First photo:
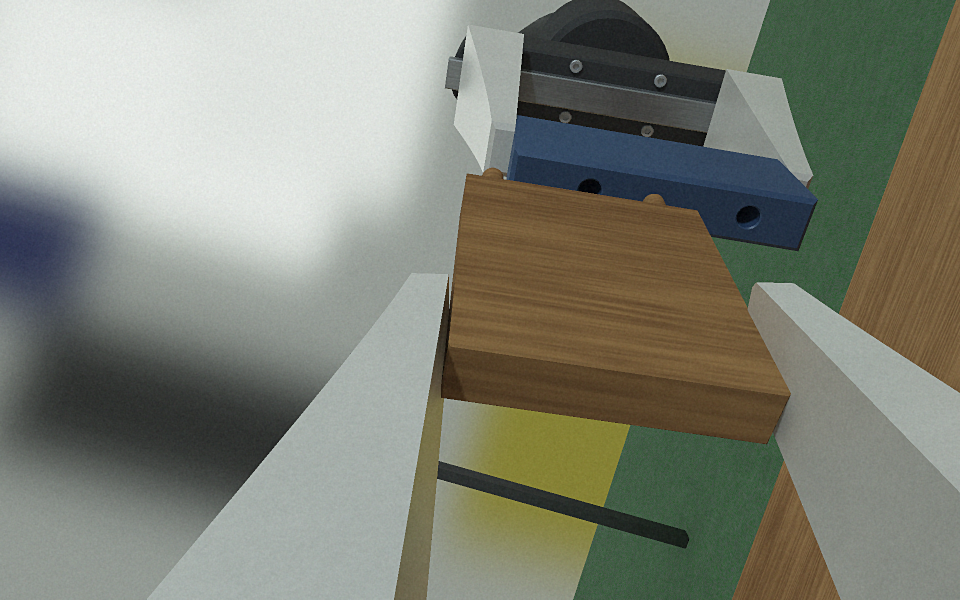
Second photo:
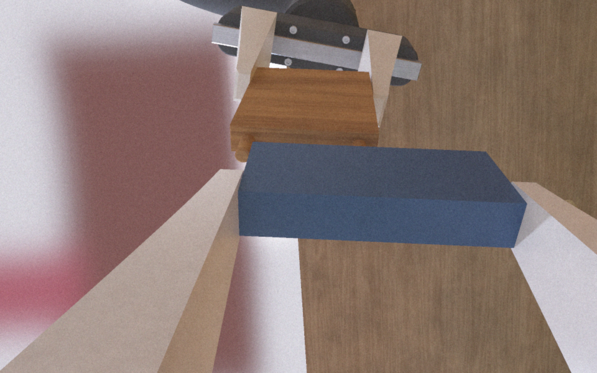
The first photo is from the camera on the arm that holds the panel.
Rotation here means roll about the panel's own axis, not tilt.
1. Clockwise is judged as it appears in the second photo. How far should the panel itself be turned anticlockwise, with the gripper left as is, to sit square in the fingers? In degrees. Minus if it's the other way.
-8
